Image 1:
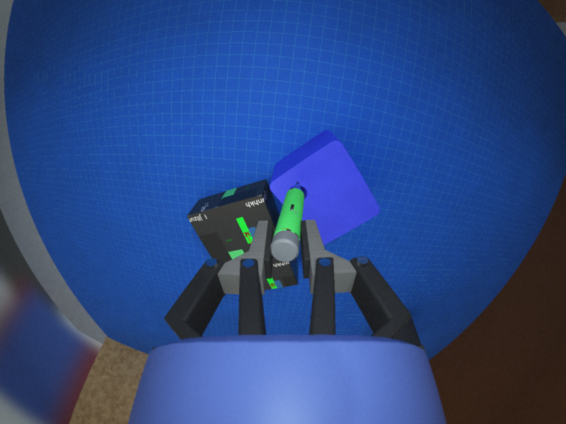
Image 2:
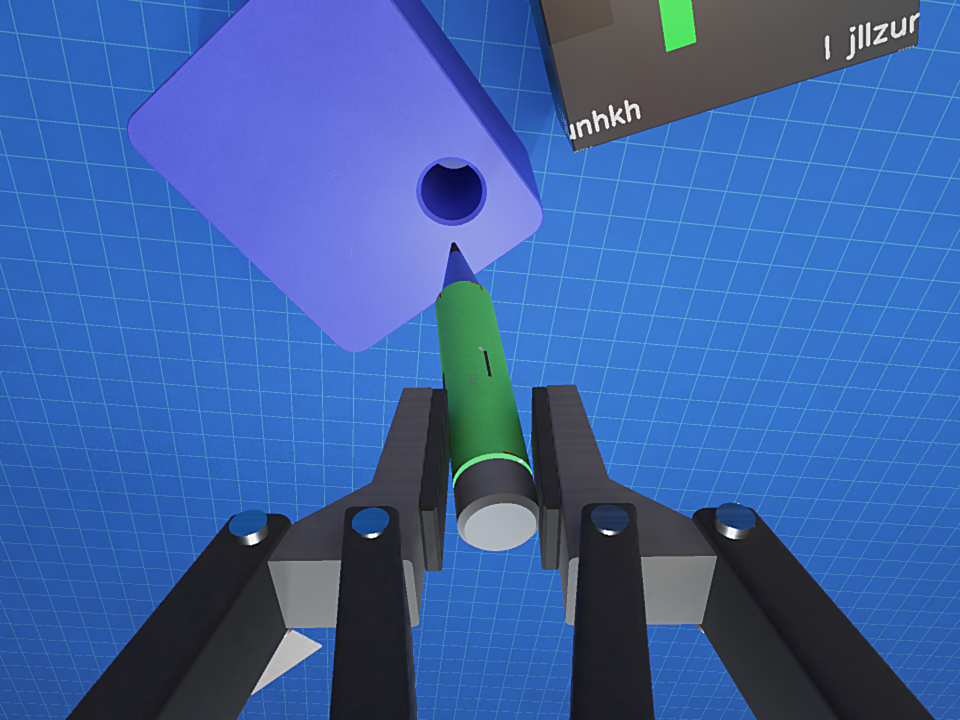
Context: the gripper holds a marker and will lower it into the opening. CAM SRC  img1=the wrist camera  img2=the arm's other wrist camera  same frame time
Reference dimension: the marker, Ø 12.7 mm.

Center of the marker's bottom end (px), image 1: (297, 182)
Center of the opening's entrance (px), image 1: (297, 194)
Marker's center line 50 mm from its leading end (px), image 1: (292, 210)
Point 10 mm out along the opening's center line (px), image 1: (297, 200)
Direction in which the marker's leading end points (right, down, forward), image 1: [0.13, -0.45, 0.88]
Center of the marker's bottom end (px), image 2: (453, 244)
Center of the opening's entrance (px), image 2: (451, 192)
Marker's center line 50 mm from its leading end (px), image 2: (473, 362)
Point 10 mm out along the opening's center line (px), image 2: (451, 207)
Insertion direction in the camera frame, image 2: [-0.02, -0.55, 0.84]
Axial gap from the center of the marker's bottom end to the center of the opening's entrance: 3.2 mm
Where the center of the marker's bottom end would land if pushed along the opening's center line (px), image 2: (453, 239)
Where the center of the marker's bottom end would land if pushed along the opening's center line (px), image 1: (297, 180)

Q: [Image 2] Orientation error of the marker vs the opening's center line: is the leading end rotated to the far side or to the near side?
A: Near side

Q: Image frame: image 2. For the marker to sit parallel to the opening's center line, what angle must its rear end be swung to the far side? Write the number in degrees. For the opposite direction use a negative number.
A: -3

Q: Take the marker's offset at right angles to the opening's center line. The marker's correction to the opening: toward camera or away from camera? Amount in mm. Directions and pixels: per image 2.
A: Toward camera, 12.3 mm.

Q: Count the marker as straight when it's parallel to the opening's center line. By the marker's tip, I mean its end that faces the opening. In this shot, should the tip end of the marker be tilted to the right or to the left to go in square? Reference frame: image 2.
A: It should be tilted to the right.

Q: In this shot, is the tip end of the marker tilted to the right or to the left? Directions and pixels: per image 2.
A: It's tilted to the left.
